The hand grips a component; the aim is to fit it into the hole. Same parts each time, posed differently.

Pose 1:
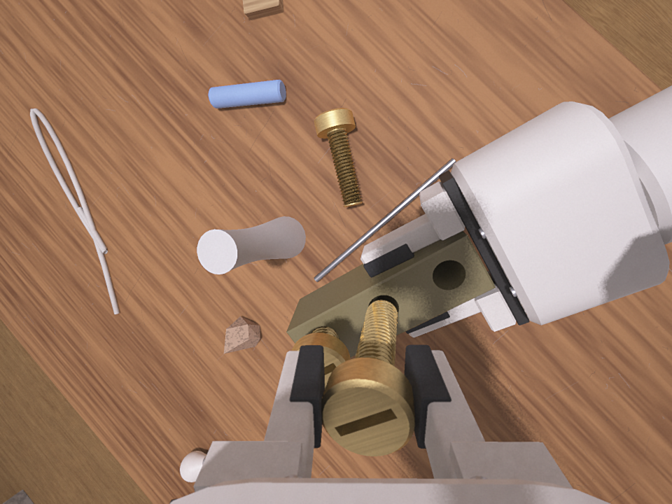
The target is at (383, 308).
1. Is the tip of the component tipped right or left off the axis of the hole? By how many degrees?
right, 7°

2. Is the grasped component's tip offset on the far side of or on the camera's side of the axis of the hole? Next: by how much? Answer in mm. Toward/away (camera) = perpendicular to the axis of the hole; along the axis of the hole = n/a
camera's side, 1.8 mm

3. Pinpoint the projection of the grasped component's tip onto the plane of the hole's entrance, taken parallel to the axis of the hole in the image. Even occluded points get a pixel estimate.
(381, 305)

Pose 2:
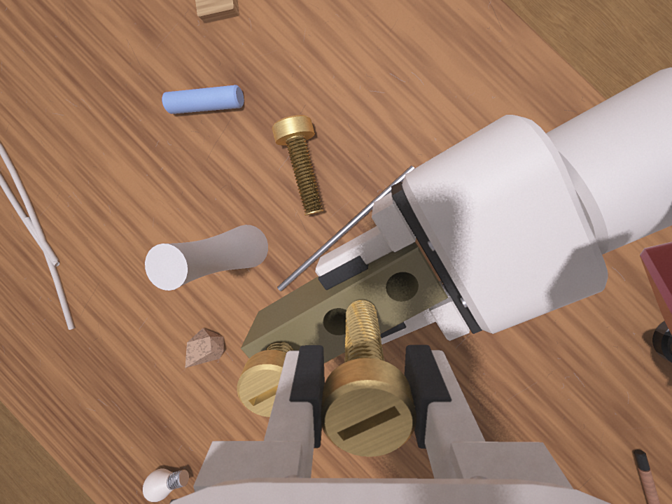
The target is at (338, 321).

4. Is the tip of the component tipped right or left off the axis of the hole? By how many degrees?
right, 1°

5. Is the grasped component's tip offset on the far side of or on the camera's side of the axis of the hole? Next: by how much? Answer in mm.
camera's side, 6.0 mm

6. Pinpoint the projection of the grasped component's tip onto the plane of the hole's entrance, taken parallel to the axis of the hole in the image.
(361, 311)

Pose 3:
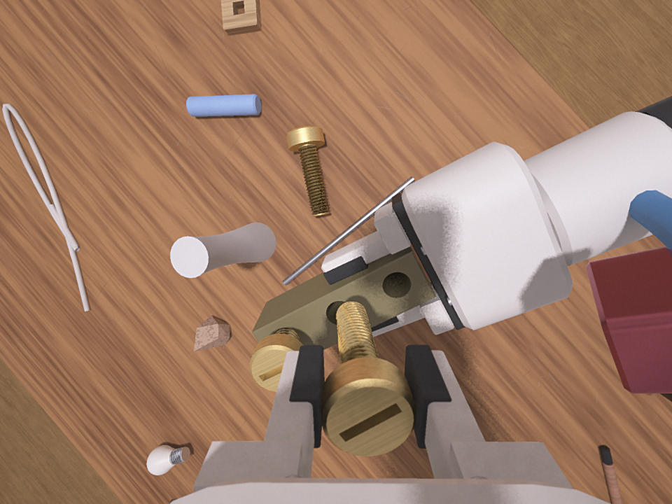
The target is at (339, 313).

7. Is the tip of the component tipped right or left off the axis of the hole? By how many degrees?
left, 4°

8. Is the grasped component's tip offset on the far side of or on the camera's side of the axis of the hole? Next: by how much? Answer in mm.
camera's side, 13.5 mm

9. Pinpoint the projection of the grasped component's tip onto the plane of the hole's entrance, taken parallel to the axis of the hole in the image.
(350, 292)

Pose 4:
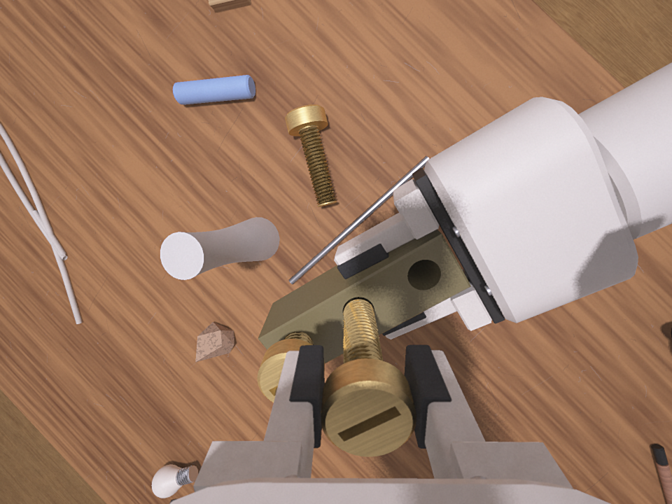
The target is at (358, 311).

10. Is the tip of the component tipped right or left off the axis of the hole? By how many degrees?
0°

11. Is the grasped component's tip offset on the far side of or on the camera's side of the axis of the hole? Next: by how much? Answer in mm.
0.0 mm

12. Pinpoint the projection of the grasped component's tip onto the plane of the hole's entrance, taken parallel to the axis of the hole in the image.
(358, 311)

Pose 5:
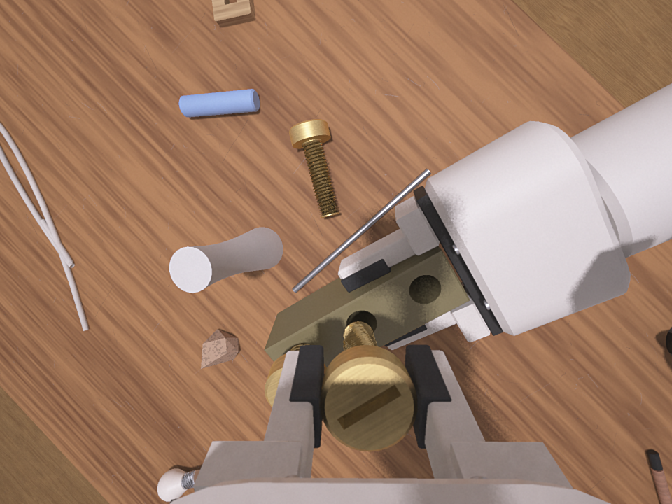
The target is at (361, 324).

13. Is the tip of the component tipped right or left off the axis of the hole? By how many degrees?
left, 1°

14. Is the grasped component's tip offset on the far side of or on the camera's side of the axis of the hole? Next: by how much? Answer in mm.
far side, 2.8 mm

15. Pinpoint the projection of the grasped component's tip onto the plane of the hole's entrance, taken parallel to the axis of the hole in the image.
(358, 328)

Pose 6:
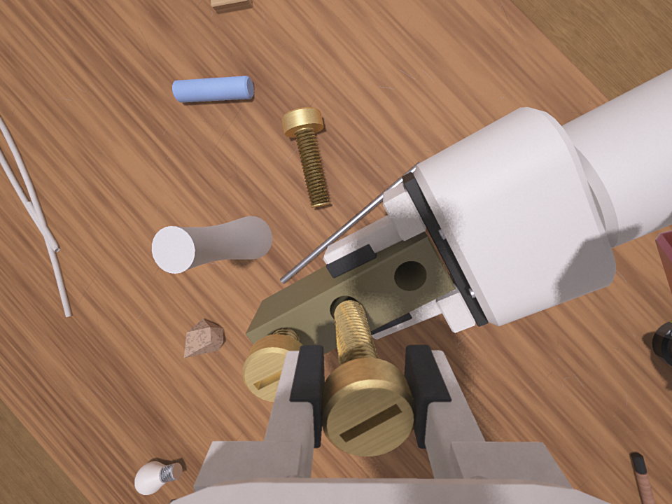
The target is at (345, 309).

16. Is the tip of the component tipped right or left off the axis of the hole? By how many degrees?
left, 4°

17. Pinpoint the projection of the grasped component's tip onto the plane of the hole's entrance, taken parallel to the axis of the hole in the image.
(349, 309)

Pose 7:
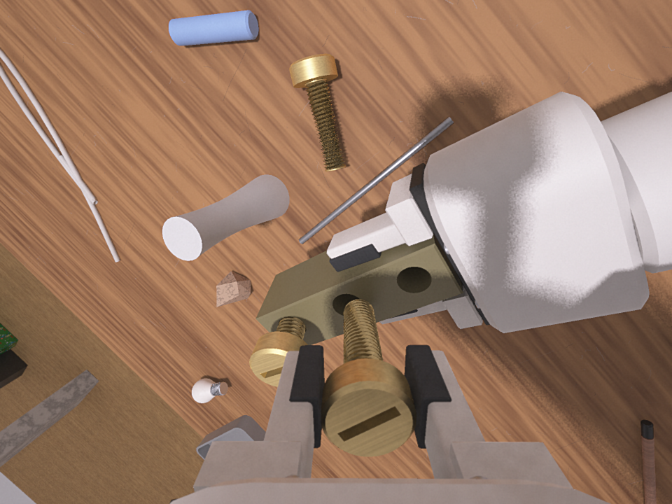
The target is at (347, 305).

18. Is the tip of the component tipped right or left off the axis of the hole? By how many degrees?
left, 6°

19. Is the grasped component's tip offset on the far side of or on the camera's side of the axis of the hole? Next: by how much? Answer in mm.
camera's side, 1.1 mm

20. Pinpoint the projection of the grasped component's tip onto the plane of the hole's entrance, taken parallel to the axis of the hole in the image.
(359, 305)

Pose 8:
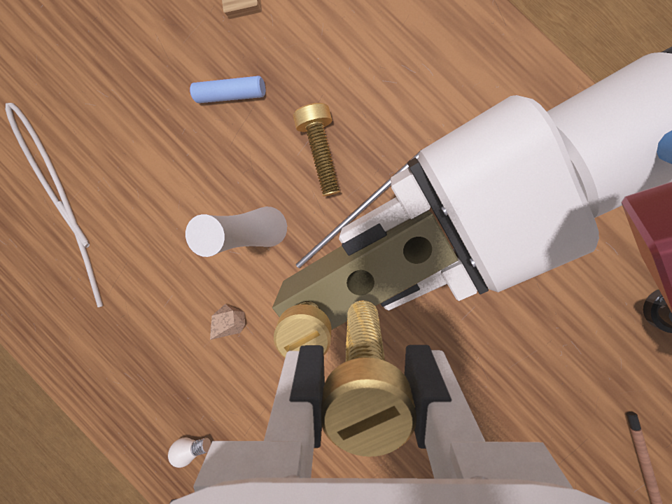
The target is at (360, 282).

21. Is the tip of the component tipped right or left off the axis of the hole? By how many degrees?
right, 2°

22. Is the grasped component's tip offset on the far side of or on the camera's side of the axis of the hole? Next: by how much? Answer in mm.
far side, 4.2 mm

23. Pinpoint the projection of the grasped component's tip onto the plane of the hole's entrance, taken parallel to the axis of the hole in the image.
(360, 289)
